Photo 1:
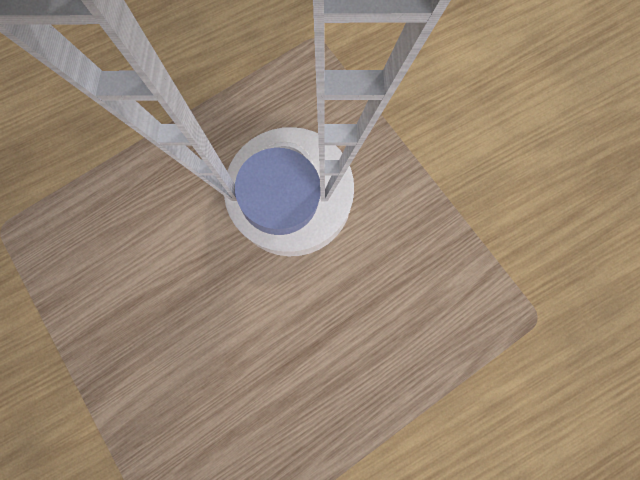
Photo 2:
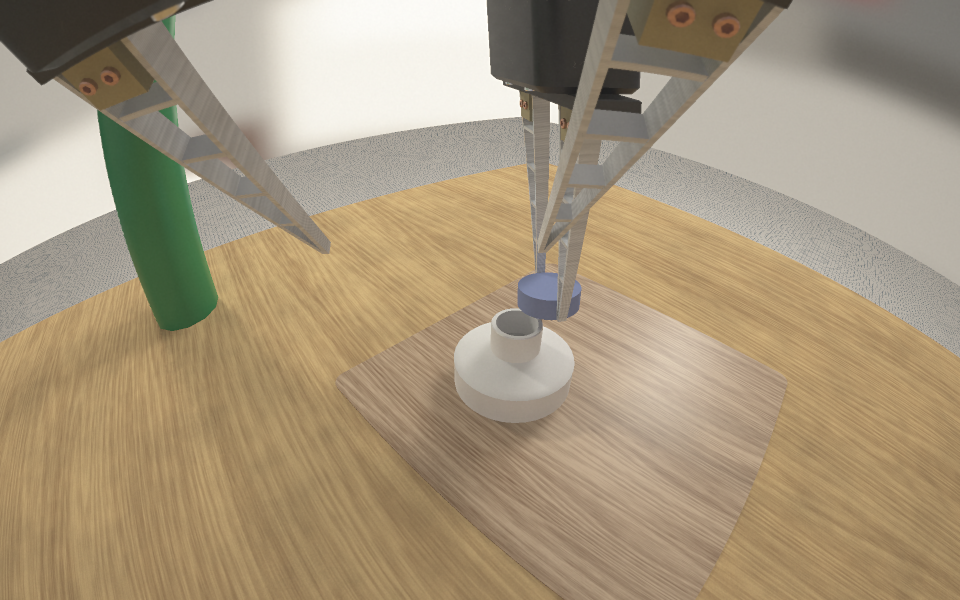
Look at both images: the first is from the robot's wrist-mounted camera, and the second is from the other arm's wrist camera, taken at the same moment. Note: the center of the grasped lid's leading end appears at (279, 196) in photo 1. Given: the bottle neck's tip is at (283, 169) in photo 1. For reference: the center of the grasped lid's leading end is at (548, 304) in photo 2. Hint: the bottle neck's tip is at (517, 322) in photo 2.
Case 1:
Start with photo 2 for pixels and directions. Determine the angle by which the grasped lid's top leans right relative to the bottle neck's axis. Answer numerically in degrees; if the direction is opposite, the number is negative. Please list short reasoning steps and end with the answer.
Leading end at (548, 304)
10 mm back along its center line: (549, 289)
If it were straight, that would be at (550, 290)
The difference has a component of 0.8 px left
At about 1.72 px/mm, that's 0.8 / 1.72 = 0.5 mm
Its top leans asin(0.5 / 10) = 3° that way, so its leading end points right
So: -3
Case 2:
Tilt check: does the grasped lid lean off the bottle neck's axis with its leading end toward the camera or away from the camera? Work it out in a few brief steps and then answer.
If it were straight, the grasped lid would be seen about 56° from end-on
It's seen about 62° from end-on
Its top leans 62 - 56 = 6° away from the camera, so its leading end points toward the camera
So: toward
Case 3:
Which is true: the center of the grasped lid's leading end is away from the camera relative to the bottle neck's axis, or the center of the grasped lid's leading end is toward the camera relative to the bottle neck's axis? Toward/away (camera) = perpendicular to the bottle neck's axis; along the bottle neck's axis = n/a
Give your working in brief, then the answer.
Photo 2: leading end at (548, 304), bottle neck at (517, 322)
Photo 1: leading end at (279, 196), bottle neck at (283, 169)
Let g be the gap along the axis, d the offset away from photo 2's camera, and s the offset to the right in photo 2
s ≈ 17.3 mm
In photo 2 it looks 12.2 mm out along the axis: 0.8 g + 0.6 d - 0.03 s = 12.2
In photo 1 it looks -11.4 mm out along the axis: 0.4 g - 0.55 d - 0.73 s = -11.4
Solving: g = 11.4 mm, d = 6.0 mm
So: away
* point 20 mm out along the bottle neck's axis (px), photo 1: (278, 151)
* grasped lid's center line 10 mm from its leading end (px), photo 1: (278, 189)
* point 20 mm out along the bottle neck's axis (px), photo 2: (519, 294)
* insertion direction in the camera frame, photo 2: [-0.01, 0.83, 0.56]
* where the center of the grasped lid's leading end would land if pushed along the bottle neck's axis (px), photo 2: (546, 319)
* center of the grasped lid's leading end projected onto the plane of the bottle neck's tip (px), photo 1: (282, 203)
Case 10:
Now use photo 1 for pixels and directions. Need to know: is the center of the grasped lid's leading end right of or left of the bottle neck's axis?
left
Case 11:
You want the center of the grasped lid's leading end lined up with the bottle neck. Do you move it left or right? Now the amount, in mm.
6.4 mm right
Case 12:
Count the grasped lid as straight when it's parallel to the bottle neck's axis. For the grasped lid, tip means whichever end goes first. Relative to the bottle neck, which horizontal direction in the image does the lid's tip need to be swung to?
Right
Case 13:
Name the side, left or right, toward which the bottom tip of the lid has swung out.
left
